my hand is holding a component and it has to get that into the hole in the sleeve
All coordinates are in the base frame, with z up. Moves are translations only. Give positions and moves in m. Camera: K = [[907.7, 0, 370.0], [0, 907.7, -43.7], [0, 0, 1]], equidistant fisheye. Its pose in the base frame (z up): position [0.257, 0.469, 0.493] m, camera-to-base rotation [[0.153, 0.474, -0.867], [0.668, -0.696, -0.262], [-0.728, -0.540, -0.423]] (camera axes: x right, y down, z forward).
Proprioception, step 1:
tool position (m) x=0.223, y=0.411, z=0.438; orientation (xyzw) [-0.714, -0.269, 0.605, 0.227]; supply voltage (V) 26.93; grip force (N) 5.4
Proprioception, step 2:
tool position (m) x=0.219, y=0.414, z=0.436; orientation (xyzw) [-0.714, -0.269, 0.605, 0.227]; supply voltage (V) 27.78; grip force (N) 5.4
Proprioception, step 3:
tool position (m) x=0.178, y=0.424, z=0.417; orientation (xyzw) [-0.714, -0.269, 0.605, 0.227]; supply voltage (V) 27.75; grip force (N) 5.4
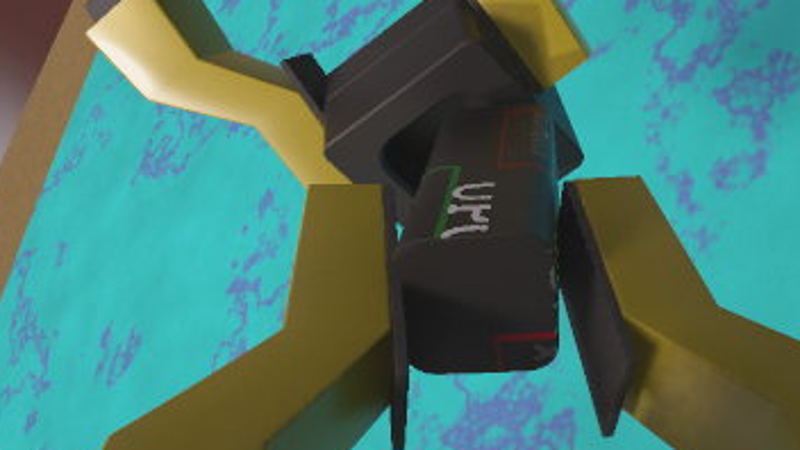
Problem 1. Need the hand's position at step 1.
x=0.223, y=0.411, z=0.438
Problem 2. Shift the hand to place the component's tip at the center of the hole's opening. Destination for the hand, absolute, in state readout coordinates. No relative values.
x=0.171, y=0.417, z=0.417
